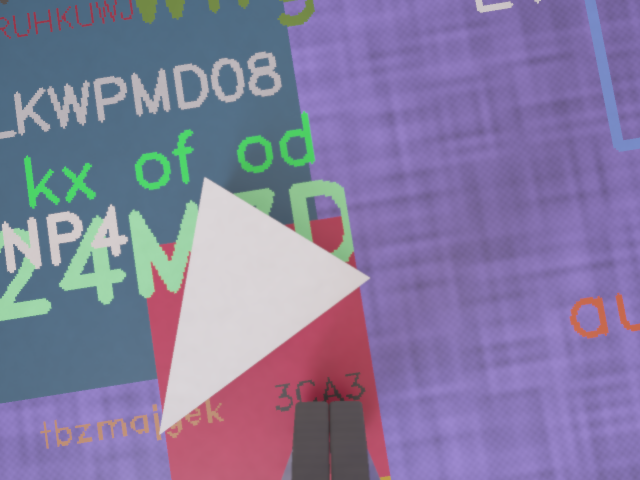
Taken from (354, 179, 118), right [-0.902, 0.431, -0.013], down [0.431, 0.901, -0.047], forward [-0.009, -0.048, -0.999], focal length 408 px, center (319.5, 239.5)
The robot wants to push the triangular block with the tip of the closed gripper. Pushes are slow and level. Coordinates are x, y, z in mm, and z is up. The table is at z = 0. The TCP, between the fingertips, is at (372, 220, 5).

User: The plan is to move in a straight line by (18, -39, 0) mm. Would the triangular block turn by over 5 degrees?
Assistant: Yes

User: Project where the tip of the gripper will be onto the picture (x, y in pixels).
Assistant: (210, 321)
